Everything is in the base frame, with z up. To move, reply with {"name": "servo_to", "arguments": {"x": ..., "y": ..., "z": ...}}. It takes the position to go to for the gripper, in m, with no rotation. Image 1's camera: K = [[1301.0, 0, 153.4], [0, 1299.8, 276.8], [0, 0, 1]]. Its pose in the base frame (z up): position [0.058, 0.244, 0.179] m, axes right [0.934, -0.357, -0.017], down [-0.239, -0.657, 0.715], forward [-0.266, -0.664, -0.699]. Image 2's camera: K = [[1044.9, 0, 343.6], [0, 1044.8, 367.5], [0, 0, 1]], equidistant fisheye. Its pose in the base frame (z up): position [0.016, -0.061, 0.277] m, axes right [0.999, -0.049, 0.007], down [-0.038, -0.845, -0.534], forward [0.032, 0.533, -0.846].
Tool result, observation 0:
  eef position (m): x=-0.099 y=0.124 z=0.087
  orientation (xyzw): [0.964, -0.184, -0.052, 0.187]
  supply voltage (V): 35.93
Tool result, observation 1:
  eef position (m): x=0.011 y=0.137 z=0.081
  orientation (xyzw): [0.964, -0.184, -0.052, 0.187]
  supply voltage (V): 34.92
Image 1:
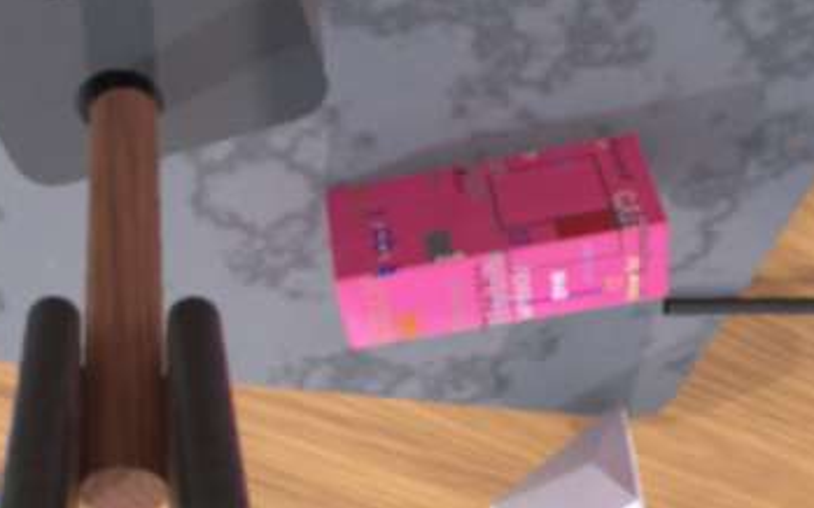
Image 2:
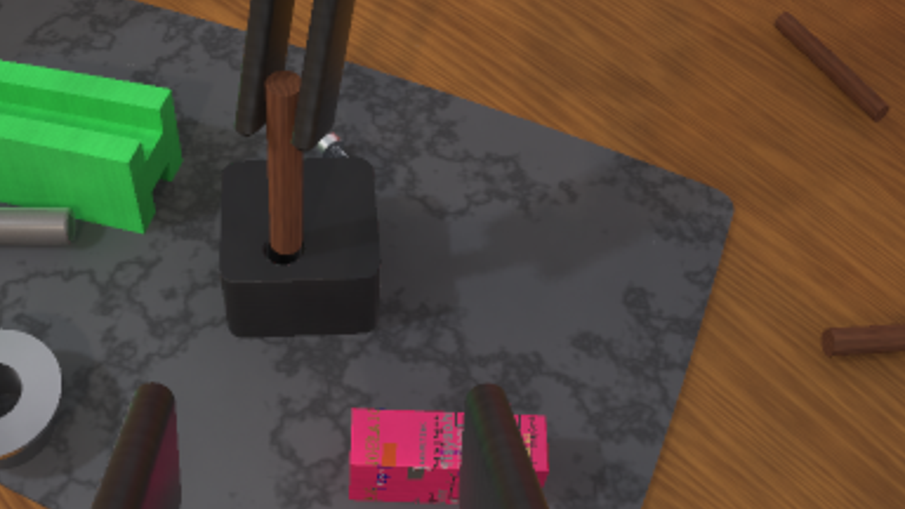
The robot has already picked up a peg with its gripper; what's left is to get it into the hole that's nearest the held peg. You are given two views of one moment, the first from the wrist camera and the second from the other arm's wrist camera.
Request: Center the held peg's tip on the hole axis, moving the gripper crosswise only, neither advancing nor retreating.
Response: {"name": "servo_to", "arguments": {"x": 0.010, "y": 0.137, "z": 0.081}}
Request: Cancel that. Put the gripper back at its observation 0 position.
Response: {"name": "servo_to", "arguments": {"x": -0.099, "y": 0.124, "z": 0.087}}
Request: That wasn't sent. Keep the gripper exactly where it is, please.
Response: {"name": "servo_to", "arguments": {"x": 0.011, "y": 0.137, "z": 0.081}}
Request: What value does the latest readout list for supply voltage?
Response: 34.92 V
